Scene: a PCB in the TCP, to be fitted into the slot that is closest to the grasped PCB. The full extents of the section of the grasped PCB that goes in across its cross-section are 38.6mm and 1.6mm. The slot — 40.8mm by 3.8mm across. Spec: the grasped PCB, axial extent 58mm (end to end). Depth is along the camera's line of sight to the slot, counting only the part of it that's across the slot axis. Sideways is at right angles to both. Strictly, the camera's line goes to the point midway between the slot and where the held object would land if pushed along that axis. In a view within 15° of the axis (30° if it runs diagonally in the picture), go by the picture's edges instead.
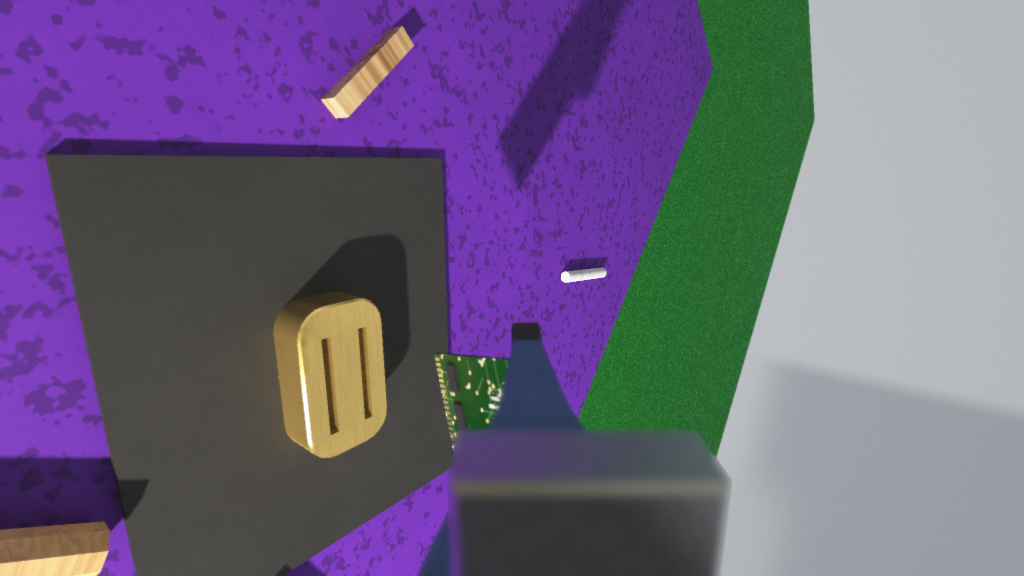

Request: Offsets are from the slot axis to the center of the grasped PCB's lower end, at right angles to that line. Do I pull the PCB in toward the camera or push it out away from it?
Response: Pull it in toward the camera, 1.6 mm.
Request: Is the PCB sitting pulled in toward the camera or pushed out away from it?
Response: Pushed out away from the camera, 1.6 mm.
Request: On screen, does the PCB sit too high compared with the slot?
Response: Yes
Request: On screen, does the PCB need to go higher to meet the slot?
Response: No
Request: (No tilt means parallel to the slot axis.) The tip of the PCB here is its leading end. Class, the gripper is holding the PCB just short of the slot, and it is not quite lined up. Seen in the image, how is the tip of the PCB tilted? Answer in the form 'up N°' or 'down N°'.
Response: down 3°
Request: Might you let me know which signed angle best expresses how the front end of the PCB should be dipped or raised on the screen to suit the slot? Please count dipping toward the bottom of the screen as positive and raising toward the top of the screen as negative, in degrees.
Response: -3°
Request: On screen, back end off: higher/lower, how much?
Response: Higher, 3°
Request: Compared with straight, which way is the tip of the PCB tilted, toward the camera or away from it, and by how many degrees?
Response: Away from the camera, 22°
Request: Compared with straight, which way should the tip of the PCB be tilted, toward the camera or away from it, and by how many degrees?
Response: Toward the camera, 22°
